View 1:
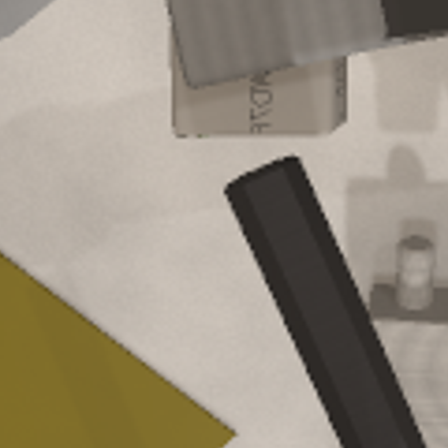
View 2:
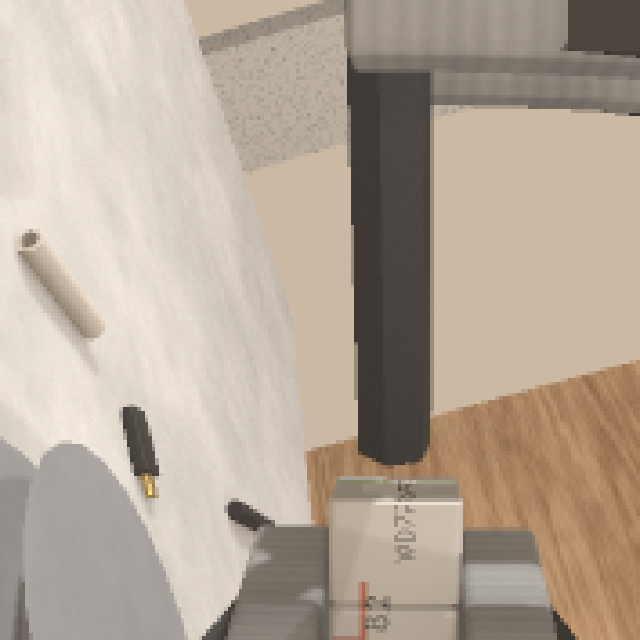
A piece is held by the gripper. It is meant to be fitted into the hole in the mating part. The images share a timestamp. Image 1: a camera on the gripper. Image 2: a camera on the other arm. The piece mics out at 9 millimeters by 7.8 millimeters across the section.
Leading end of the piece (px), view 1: (259, 169)
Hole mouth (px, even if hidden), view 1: (263, 129)
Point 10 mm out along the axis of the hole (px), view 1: (265, 219)
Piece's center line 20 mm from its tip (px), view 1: (332, 331)
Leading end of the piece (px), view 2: (395, 450)
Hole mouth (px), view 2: (396, 488)
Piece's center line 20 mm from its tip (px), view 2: (393, 296)
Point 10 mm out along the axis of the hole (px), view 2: (398, 405)
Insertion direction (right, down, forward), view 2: [-0.01, 0.98, 0.19]
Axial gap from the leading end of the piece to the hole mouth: 0.4 cm
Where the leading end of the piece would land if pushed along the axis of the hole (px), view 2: (394, 487)
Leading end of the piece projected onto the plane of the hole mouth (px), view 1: (258, 128)
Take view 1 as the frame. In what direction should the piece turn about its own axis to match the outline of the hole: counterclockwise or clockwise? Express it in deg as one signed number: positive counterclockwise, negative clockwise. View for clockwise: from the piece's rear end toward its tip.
13
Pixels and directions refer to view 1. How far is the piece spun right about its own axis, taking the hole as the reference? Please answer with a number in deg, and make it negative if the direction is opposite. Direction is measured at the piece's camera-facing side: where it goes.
13
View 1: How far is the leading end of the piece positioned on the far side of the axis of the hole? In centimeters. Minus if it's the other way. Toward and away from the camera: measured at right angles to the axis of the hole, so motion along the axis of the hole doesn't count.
0.0
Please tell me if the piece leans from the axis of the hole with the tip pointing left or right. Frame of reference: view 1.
Left
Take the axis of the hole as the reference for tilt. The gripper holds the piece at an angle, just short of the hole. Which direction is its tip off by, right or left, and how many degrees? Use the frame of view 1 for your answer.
Left, 23 degrees
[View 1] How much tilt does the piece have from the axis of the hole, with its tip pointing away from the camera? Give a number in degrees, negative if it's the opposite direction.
3
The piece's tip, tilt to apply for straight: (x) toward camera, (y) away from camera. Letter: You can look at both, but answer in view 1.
x
